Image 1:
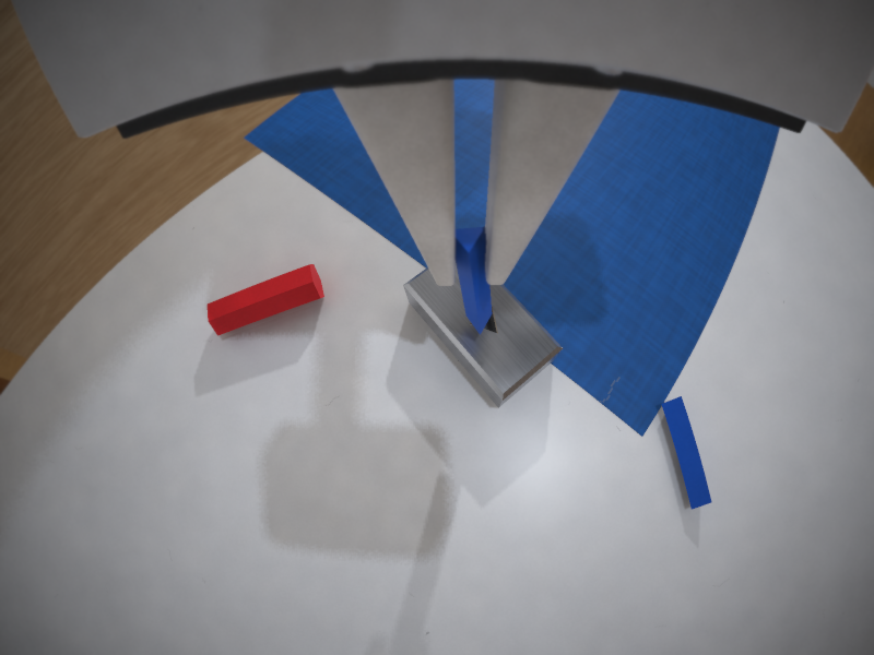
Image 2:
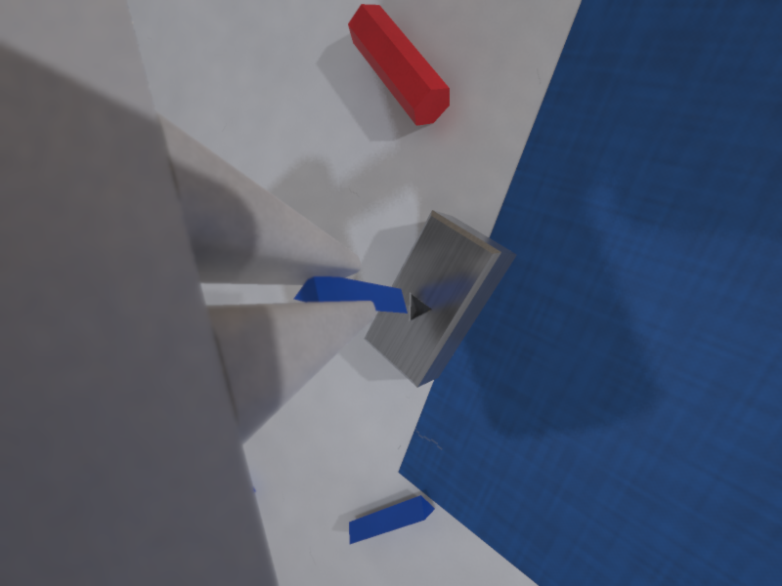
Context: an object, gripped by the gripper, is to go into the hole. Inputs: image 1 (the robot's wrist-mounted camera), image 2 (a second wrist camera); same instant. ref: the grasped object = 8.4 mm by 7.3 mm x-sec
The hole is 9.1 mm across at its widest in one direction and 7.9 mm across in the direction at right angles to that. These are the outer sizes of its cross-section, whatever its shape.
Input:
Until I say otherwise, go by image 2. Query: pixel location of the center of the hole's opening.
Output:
[416, 308]

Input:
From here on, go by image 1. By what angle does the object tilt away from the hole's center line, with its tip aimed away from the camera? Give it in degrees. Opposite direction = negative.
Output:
-6

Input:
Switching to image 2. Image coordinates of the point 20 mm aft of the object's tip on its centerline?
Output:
[364, 299]

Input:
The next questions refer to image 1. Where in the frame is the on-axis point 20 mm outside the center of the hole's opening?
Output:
[490, 297]

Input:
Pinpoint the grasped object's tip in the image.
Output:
[479, 321]

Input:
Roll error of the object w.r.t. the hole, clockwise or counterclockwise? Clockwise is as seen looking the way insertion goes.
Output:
clockwise

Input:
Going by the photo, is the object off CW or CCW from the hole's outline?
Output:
It's off 37° CW.

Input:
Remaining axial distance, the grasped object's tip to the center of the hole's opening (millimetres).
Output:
7 mm

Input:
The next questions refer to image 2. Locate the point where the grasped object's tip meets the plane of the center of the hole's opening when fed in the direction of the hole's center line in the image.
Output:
[408, 302]

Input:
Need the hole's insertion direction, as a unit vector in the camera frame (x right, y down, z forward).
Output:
[0.56, -0.04, 0.83]

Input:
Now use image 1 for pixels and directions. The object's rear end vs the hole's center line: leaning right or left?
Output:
left

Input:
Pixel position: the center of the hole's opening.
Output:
[486, 321]

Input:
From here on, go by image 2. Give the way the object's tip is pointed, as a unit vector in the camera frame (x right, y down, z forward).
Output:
[0.49, 0.08, 0.87]

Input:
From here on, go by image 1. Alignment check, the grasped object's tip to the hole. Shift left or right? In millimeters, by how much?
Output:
right, 2 mm

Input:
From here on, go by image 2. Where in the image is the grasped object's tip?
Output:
[398, 303]

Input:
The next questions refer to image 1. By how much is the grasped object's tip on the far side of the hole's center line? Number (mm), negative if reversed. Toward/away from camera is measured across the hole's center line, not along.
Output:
-3

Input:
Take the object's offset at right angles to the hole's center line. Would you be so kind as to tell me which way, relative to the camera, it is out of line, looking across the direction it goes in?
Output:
Toward the camera

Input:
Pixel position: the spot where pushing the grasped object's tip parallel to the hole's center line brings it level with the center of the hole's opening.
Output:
[478, 328]

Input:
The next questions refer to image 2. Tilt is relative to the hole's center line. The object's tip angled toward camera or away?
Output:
away

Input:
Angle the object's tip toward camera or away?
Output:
toward
